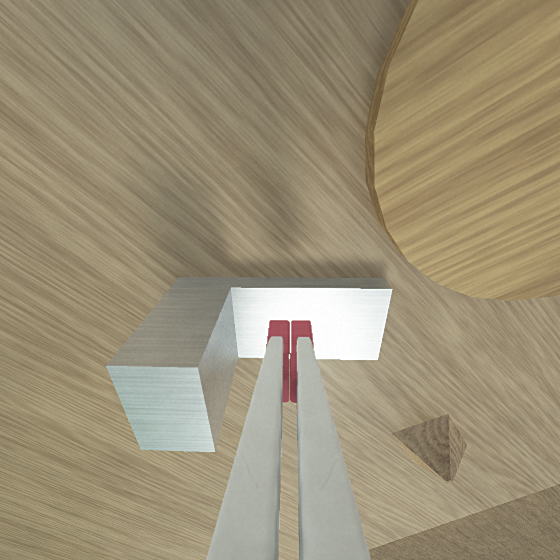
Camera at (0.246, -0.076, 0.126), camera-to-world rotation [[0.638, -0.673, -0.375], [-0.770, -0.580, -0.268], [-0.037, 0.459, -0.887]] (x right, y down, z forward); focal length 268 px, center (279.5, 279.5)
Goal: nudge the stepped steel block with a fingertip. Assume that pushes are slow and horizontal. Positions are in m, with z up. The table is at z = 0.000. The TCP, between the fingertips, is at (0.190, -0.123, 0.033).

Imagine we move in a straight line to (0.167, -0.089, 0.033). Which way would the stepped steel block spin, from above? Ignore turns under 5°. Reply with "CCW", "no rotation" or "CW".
CCW

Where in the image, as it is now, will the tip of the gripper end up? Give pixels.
(194, 319)

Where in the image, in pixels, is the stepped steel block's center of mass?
(234, 340)

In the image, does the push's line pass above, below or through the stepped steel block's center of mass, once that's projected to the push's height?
Above it
